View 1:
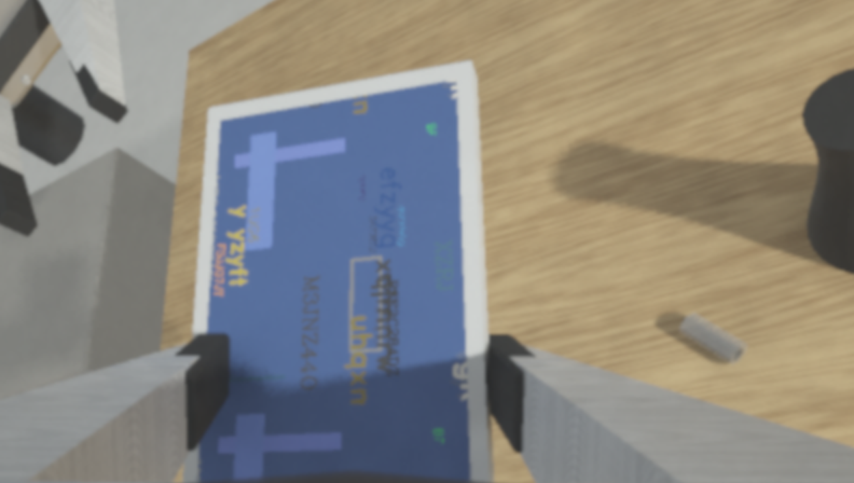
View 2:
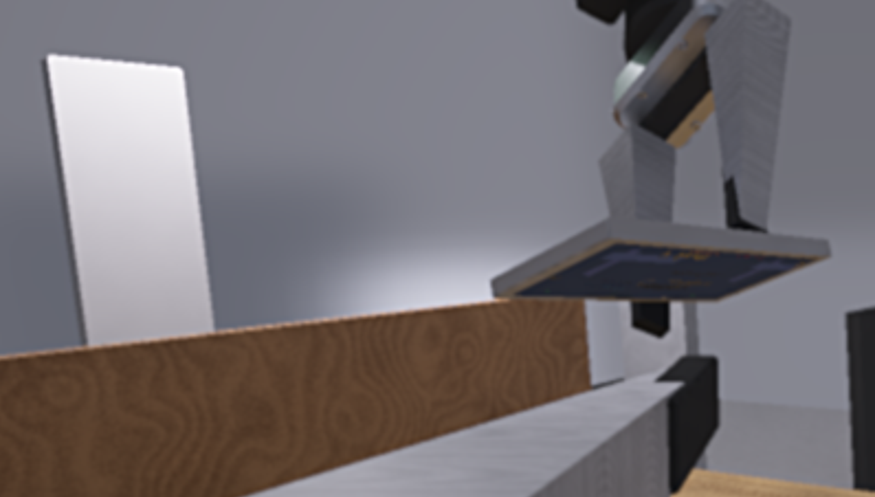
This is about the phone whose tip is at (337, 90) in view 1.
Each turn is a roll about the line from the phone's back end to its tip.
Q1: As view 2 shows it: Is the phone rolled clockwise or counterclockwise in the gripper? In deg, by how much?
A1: 18° clockwise
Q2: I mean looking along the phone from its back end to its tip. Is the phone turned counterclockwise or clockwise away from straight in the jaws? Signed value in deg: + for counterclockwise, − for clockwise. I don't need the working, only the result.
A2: 18
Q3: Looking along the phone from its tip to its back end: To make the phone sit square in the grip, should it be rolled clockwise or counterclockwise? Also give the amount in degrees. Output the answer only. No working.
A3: 18° counterclockwise
